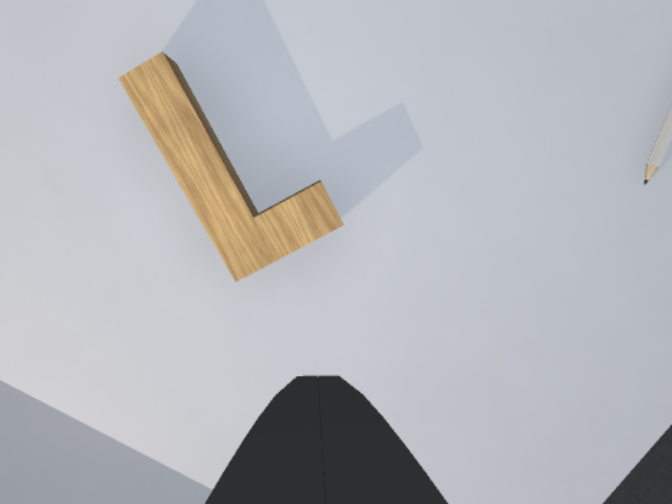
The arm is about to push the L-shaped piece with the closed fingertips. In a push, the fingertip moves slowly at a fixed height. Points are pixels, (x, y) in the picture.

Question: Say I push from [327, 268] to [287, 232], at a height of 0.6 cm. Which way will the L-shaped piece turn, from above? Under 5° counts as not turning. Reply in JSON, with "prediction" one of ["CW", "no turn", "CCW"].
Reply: {"prediction": "no turn"}
